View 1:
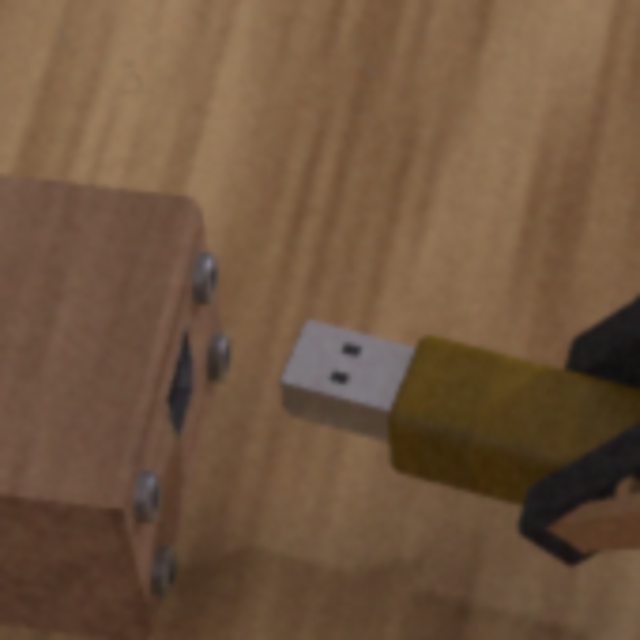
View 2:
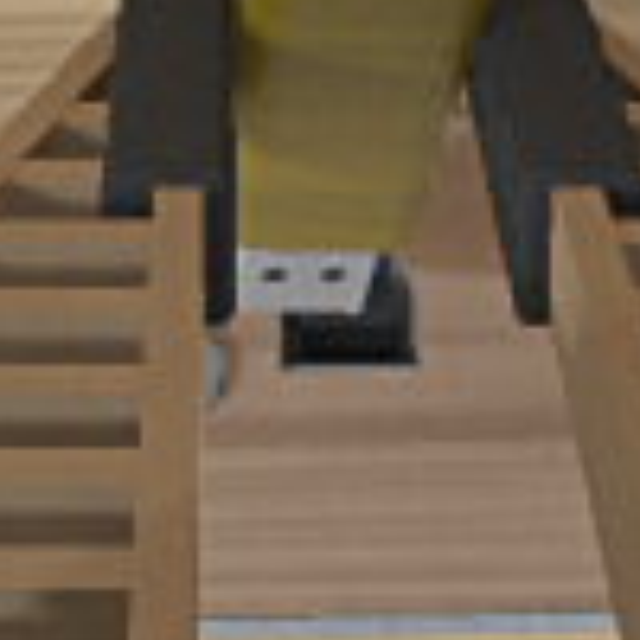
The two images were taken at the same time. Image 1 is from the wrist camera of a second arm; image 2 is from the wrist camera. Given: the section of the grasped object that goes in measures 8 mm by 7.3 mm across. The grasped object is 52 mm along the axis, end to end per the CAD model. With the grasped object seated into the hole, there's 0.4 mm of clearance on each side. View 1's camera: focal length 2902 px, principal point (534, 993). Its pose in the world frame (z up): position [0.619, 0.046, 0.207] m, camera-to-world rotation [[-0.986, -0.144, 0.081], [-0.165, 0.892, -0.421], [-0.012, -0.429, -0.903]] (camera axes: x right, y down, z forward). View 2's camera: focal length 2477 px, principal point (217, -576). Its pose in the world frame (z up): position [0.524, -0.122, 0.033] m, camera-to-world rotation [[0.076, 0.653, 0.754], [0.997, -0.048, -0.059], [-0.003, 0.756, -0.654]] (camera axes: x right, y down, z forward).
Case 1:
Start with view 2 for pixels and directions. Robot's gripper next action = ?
Swing the grasped object's tail end 8.8° to the left, pivoting on its tip. Shift the grasped object 3.0 mm to the right and 0.8 mm further from the camera. Then push it straight in.
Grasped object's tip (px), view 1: (294, 372)
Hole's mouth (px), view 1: (181, 388)
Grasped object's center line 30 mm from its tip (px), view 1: (578, 448)
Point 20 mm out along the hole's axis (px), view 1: (376, 412)
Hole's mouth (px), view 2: (346, 304)
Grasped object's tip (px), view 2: (293, 254)
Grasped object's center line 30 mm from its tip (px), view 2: (347, 26)
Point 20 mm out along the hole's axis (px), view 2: (332, 177)
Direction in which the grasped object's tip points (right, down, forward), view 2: [-0.07, 0.66, 0.75]
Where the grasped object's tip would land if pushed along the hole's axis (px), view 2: (303, 322)
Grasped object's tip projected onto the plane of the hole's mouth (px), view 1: (186, 358)

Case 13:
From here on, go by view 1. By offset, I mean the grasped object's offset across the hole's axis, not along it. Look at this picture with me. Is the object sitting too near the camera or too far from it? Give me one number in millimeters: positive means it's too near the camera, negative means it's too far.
-0.8 mm
